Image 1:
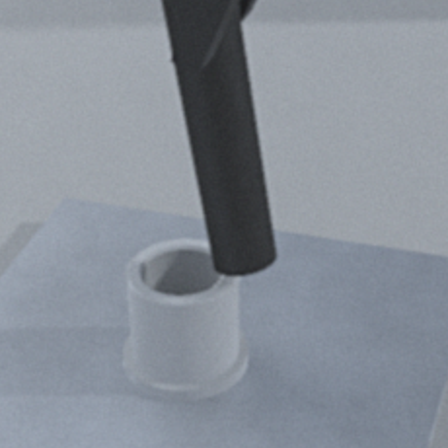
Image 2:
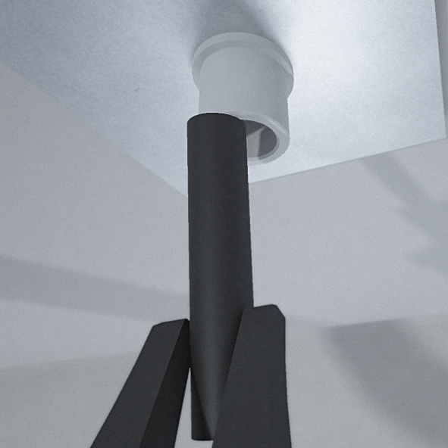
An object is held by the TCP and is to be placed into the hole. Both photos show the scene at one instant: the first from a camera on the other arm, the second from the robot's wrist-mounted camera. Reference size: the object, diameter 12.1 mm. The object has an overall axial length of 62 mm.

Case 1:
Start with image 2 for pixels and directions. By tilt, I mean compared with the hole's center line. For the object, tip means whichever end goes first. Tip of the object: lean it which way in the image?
Right

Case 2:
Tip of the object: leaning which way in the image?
Left

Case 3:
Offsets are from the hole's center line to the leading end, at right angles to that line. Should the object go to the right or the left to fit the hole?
It should go to the right.

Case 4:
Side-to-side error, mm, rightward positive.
-6.2 mm

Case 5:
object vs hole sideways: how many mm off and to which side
6.2 mm, left

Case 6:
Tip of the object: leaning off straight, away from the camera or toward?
Toward

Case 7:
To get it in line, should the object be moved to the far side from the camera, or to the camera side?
To the far side from the camera, 11.1 mm.
